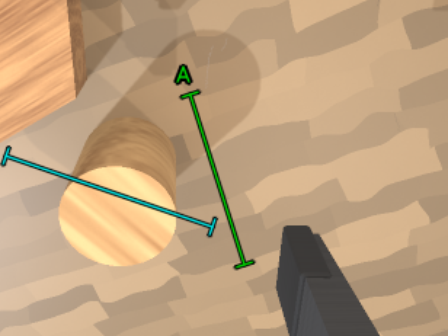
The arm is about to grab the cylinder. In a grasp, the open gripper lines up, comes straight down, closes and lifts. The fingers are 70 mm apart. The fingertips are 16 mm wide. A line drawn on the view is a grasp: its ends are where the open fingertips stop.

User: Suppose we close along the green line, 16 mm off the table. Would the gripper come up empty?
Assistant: Yes.
